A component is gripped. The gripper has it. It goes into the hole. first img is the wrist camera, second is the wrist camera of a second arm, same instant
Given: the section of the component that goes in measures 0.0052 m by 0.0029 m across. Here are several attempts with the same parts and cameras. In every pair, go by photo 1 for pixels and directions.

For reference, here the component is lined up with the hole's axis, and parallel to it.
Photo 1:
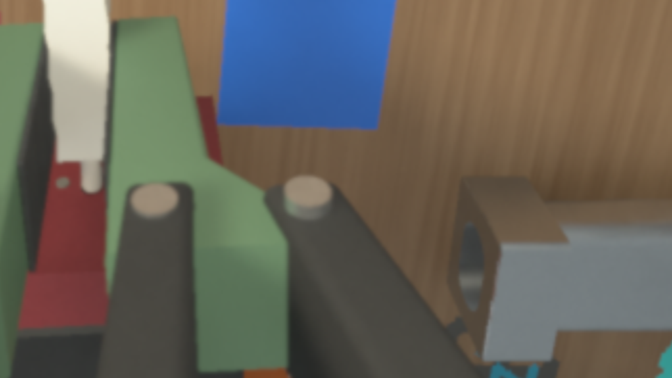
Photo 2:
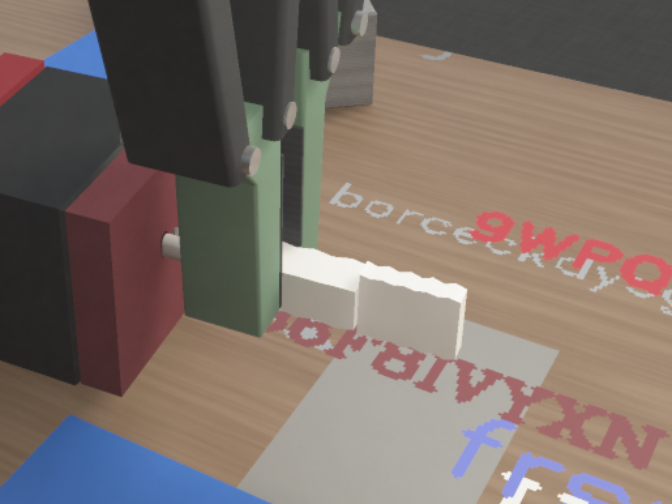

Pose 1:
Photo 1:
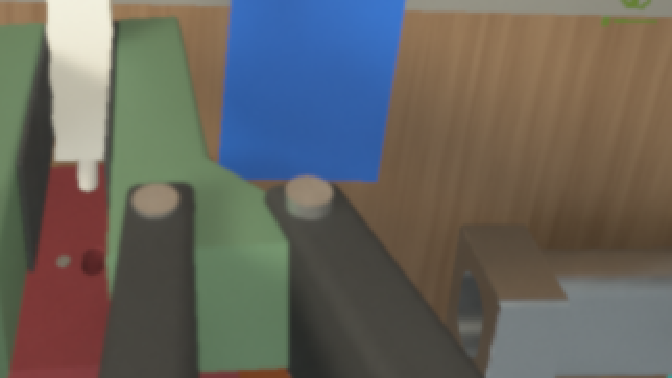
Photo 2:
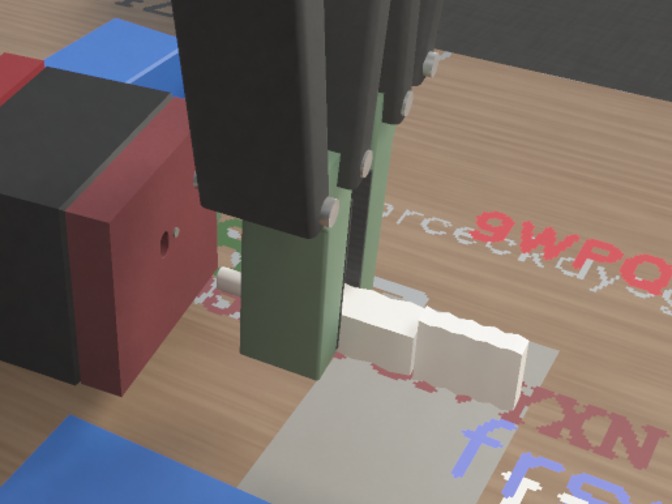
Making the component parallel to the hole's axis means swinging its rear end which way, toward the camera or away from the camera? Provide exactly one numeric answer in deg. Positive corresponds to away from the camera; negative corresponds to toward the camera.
0
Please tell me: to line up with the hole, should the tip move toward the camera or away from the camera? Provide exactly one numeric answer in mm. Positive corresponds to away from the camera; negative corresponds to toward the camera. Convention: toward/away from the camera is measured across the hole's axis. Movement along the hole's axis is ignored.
-4.4
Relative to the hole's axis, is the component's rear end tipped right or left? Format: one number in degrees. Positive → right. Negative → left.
3
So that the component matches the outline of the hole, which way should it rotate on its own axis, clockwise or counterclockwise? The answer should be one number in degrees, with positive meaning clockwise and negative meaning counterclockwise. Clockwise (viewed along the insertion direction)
0
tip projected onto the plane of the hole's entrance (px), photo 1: (95, 239)

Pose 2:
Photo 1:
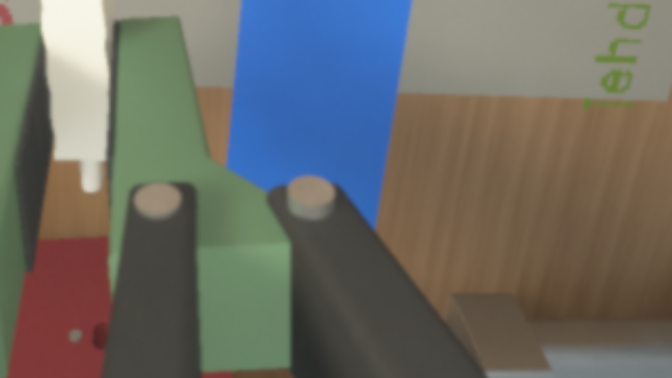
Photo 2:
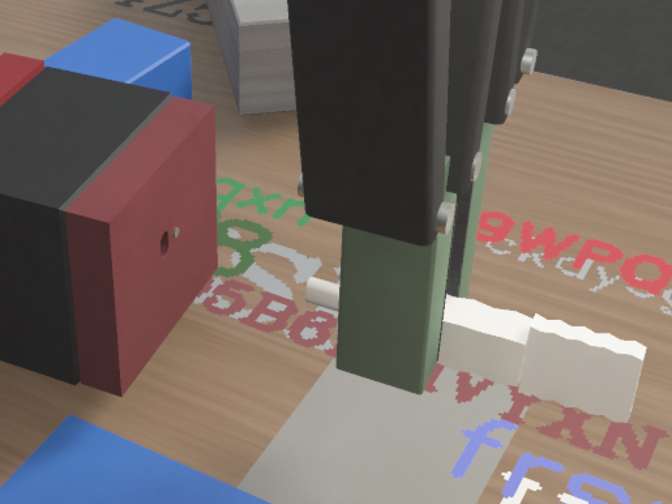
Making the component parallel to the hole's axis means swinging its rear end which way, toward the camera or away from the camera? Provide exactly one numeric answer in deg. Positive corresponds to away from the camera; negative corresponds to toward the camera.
-1
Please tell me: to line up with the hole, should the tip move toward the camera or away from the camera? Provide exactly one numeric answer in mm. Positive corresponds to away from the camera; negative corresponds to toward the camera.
-1.0
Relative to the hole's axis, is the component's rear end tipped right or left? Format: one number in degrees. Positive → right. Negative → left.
0
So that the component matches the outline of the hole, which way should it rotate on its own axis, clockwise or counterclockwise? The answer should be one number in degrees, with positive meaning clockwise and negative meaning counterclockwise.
-6
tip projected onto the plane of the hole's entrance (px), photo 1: (105, 329)
